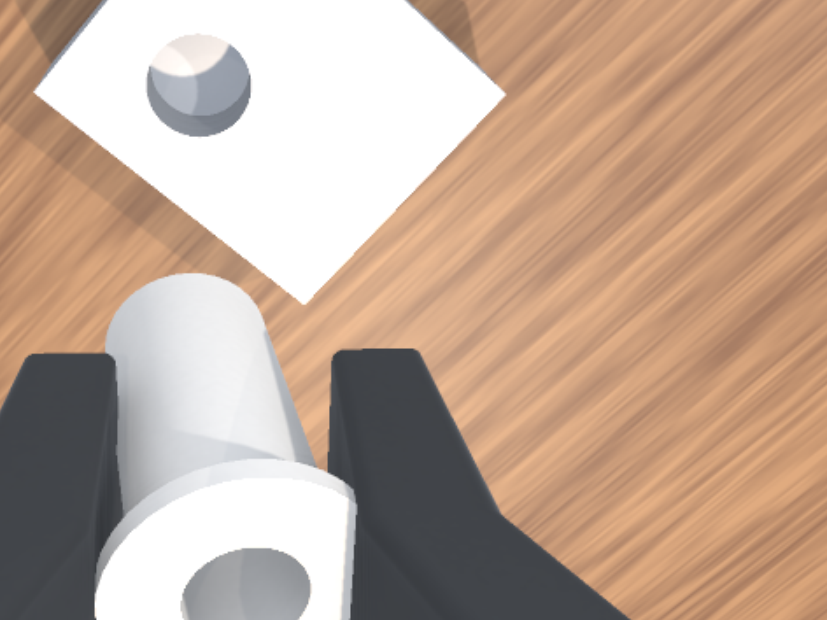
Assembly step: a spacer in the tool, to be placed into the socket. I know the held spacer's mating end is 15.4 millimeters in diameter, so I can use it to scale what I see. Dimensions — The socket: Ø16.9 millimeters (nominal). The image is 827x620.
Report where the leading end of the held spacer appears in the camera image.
(186, 344)

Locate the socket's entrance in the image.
(198, 86)

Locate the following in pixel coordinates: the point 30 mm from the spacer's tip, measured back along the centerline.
(237, 560)

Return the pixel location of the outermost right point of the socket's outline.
(251, 85)

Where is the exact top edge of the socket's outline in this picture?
(197, 33)

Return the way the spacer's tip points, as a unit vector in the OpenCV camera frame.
[-0.19, -0.46, 0.87]

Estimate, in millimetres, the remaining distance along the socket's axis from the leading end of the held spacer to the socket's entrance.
Hard to tell from nearly end-on: probably 65 to 84 mm. A side view would settle it.

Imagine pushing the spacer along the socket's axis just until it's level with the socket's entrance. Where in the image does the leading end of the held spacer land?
(200, 118)

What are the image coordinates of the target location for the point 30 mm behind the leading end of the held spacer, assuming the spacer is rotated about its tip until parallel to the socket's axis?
(174, 538)

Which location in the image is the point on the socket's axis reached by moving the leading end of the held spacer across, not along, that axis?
(184, 293)

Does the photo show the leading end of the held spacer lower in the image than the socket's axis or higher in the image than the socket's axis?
lower

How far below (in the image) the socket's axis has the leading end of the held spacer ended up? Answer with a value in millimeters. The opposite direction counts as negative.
5.3

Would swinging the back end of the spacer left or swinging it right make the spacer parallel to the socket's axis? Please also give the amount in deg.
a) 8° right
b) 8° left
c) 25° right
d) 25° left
b

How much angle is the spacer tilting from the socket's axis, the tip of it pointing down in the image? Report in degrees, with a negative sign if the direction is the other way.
-5

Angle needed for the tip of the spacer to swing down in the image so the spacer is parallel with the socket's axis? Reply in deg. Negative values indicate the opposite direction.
5

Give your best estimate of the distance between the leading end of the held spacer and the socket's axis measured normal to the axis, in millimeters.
5.3 mm
